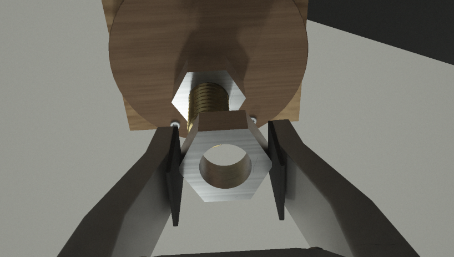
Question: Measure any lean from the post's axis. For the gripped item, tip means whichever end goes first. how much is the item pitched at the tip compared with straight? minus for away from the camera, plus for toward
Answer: -8°

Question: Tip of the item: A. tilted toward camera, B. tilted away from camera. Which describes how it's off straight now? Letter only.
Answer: B

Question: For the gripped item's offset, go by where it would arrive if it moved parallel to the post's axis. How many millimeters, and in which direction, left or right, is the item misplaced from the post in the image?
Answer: 6.3 mm, right

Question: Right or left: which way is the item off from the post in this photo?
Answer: It's off to the right.

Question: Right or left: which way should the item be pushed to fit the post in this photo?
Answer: It should be pushed to the left.
